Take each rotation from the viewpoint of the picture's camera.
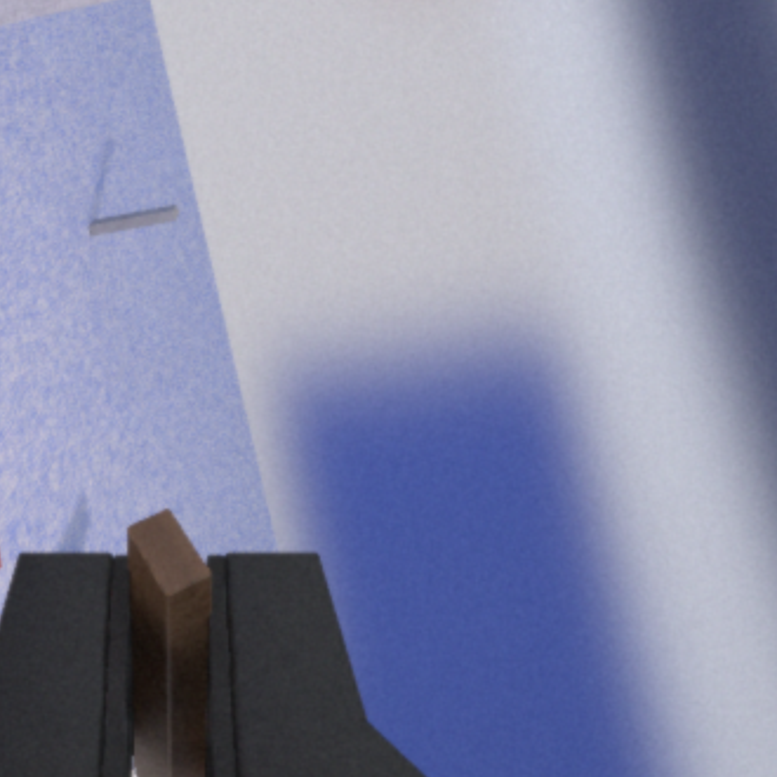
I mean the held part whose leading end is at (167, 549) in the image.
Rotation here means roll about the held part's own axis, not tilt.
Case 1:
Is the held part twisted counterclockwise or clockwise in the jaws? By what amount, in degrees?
counterclockwise, 28.3 deg
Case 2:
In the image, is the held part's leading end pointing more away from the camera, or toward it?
toward
